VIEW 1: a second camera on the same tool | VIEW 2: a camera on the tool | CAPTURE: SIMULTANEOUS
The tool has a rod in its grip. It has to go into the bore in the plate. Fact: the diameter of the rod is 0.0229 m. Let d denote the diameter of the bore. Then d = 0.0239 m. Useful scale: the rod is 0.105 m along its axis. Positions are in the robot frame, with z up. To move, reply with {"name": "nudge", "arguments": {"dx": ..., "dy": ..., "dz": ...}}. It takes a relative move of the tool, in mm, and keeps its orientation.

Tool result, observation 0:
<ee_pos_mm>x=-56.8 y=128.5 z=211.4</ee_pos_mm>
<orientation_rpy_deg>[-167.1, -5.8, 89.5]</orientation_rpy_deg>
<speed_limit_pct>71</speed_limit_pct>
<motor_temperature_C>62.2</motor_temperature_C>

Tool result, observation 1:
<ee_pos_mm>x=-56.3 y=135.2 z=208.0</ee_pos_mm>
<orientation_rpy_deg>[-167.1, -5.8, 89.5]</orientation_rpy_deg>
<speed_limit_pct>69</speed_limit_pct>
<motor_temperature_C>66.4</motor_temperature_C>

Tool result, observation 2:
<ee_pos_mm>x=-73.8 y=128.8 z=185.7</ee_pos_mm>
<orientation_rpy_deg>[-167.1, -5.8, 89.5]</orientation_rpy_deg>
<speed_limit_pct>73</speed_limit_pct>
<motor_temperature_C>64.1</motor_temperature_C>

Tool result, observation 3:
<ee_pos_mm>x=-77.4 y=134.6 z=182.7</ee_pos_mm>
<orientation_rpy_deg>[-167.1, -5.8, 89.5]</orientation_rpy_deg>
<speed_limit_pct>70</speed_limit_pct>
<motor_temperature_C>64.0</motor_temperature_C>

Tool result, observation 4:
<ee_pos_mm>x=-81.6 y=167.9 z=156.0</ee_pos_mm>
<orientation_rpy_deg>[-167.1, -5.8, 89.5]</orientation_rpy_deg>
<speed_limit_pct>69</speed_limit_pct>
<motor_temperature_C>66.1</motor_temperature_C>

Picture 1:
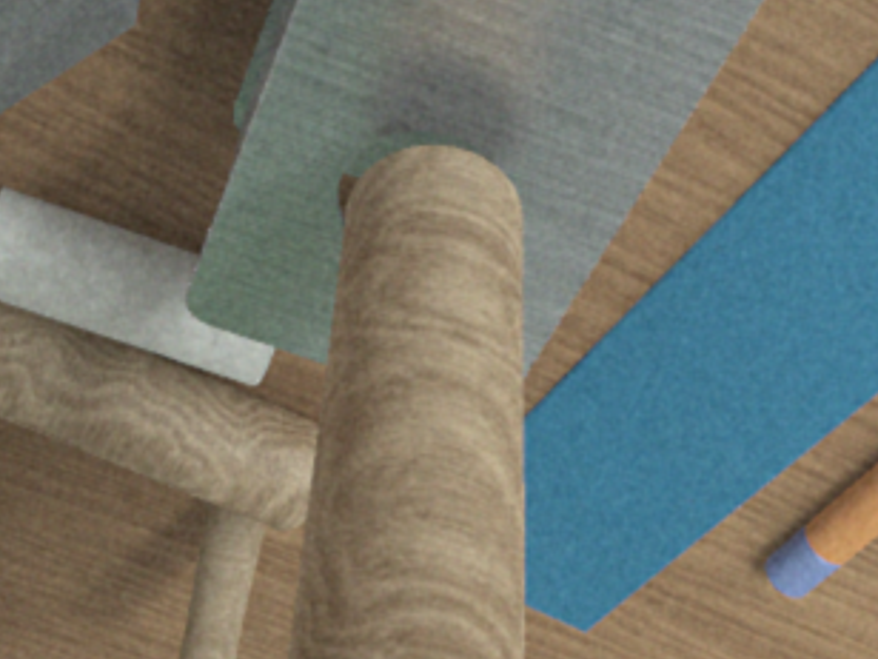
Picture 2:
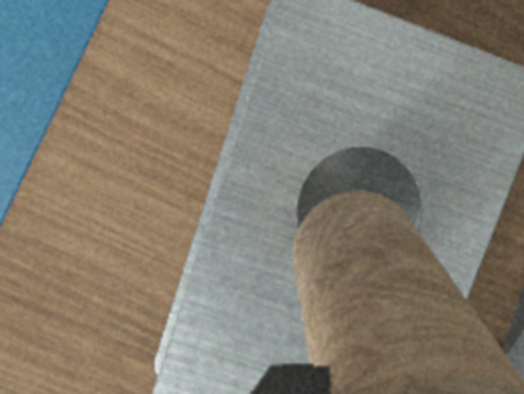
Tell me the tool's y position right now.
167.9

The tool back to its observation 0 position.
{"name": "nudge", "arguments": {"dx": 24.8, "dy": -39.4, "dz": 55.4}}
